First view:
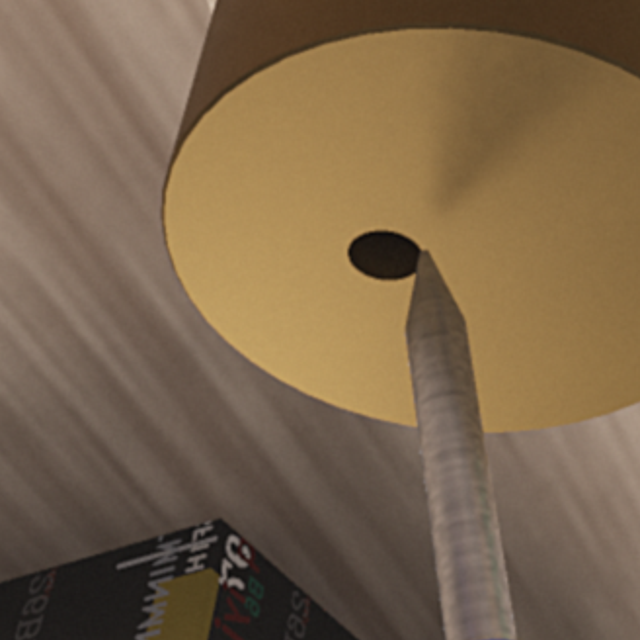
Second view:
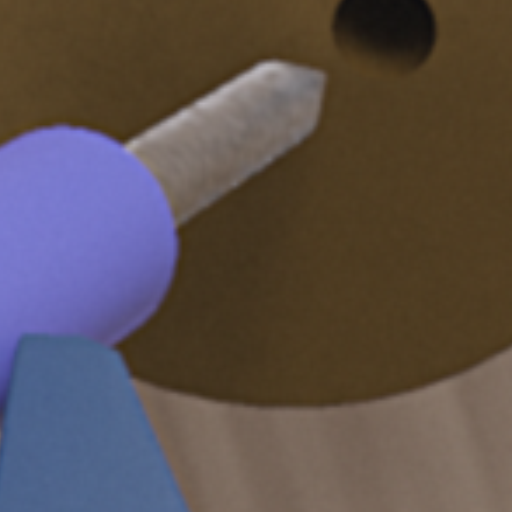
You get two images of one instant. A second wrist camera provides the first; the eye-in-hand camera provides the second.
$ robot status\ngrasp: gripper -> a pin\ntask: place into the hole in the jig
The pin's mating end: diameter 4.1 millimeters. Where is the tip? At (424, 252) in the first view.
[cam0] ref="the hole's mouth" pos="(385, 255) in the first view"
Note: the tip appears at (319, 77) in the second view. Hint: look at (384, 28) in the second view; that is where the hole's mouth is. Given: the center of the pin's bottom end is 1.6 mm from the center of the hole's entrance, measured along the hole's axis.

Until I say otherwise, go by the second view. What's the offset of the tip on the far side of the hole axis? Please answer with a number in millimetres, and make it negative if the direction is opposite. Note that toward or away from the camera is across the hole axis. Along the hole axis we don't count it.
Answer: 3.0
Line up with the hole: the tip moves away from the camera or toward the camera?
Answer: Toward
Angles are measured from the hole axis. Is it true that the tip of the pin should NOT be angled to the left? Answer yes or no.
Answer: no
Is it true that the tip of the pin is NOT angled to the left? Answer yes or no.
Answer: yes
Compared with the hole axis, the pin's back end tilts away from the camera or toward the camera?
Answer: Toward
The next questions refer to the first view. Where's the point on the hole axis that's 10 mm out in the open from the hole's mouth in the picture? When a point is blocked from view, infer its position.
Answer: (367, 369)
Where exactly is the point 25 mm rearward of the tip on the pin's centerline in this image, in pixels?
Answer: (473, 588)
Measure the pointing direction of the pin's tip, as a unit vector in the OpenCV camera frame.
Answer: [-0.20, -0.76, 0.62]
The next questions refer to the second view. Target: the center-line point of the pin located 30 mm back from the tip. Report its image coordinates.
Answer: (84, 228)
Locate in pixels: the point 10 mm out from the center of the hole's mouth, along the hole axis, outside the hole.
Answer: (363, 96)
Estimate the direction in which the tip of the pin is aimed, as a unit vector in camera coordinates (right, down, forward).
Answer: [0.22, -0.19, 0.96]
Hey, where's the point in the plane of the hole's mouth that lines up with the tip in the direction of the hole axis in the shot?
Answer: (323, 67)
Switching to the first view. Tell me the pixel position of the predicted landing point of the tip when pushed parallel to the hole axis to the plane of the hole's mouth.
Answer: (426, 235)
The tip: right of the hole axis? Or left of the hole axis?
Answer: Right
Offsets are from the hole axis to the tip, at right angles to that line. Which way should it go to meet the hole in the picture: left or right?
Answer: Left
